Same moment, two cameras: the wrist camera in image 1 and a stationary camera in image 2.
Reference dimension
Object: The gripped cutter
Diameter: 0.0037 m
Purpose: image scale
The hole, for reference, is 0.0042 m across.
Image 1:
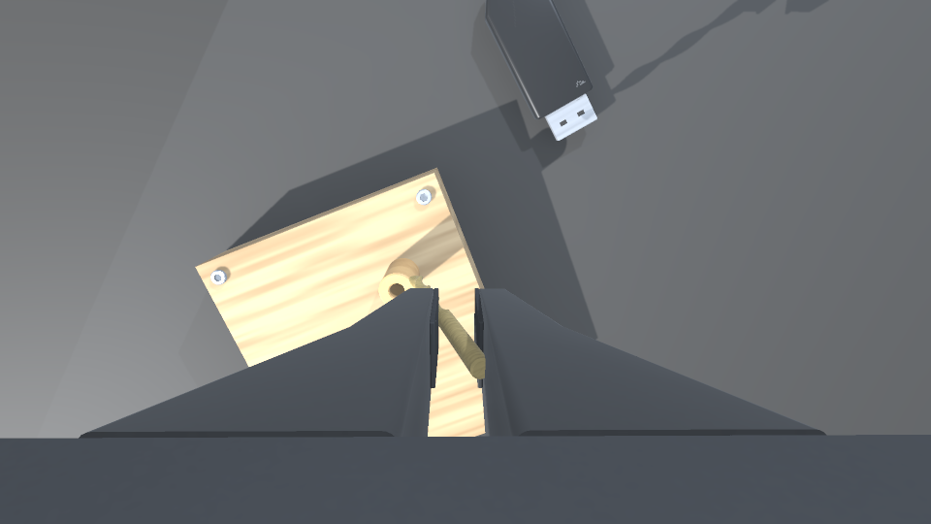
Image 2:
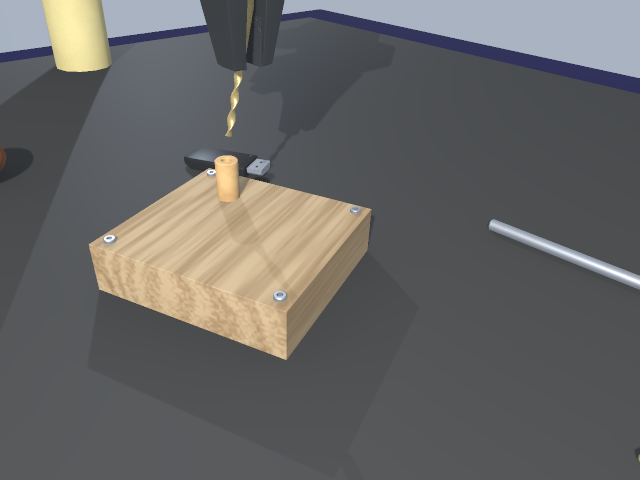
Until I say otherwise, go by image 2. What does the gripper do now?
Tilt the gripped cutter's tail end 12 degrees left and 9 degrees closer to the camera, pivoting on its leading end. Shift the gripped cutter 1.7 mm left and 8.0 mm closer to the camera. Then guide it straight in.
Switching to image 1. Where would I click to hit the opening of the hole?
(396, 291)
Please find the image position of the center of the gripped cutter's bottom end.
(415, 278)
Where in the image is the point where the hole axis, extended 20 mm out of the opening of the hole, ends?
(387, 315)
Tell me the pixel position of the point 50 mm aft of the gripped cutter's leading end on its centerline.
(470, 354)
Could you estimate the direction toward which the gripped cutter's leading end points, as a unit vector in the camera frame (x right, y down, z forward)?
[-0.27, -0.24, 0.93]
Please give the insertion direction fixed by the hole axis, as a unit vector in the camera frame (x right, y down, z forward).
[-0.01, -0.26, 0.97]
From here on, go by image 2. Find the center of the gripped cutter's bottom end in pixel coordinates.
(228, 135)
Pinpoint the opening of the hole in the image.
(226, 159)
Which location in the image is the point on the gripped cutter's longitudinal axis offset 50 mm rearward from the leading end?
(247, 15)
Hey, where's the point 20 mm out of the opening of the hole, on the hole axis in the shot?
(223, 115)
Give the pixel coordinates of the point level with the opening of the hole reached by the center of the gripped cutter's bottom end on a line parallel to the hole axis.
(229, 152)
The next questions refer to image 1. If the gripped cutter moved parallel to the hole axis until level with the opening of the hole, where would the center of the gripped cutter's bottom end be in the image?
(417, 271)
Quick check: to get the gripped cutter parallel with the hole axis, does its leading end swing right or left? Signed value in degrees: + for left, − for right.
-14
